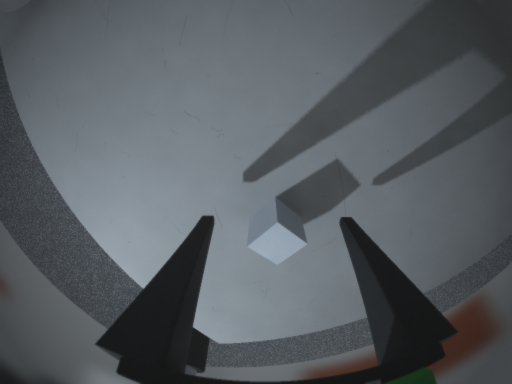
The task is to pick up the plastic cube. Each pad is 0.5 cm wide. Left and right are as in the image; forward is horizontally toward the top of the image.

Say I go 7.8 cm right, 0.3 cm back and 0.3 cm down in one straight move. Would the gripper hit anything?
Yes
